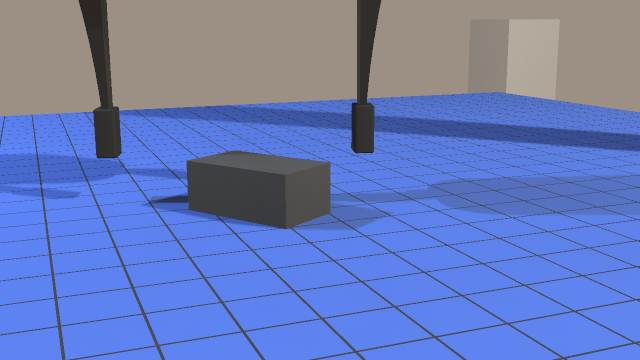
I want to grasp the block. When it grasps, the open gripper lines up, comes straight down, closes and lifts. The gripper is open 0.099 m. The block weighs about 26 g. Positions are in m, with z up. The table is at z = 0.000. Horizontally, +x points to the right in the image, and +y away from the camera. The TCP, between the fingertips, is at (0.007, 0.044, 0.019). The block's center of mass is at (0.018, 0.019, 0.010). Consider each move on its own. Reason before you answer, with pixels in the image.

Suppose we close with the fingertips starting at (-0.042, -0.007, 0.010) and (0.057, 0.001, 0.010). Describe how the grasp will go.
Open fingertips: (89, 203) and (359, 196)
Their height above the table: 0.010 m
Way in: clear.
The fingers overlap it by 0.010 m from their tips.
They meet a corner or a slope.
That's too steep for friction to hold.
Answer: It slips out as the fingers close.

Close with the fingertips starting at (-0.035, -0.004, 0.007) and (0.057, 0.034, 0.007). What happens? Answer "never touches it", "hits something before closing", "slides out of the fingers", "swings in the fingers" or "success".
Open fingertips: (110, 209) and (354, 185)
Their height above the table: 0.007 m
Way in: clear.
The fingers overlap it by 0.014 m from their tips.
Width at the pads: 0.035 m
Once gripped, the pads press on it about 10° from head-on.
Weight: about 26 g
Center of mass: (258, 186), 0.001 m horizontally from the middle of where it's gripped
The pads can hold that.
Answer: success

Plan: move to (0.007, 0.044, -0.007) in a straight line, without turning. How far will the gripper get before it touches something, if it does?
Path of the gripper's tip: (237, 153) to (239, 213)
Height above the table: 0.019 m to -0.007 m
After 0.019 m, a finger hits the table at (119, 202).
Answer: About 0.019 m

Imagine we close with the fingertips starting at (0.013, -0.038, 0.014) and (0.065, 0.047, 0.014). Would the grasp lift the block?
Open fingertips: (229, 212) and (372, 162)
Their height above the table: 0.014 m
Way in: clear.
The fingers overlap it by 0.006 m from their tips.
Width at the pads: 0.028 m
Once gripped, the pads press on it head-on.
Weight: about 26 g
Center of mass: (258, 186), 0.024 m horizontally from the middle of where it's gripped
The pads can hold that.
Answer: Yes

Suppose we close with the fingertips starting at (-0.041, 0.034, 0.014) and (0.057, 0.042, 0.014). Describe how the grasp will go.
Open fingertips: (119, 171) and (355, 166)
Their height above the table: 0.014 m
Way in: clear.
The fingers overlap it by 0.007 m from their tips.
They meet a corner or a slope.
That's too steep for friction to hold.
Answer: It slips out as the fingers close.
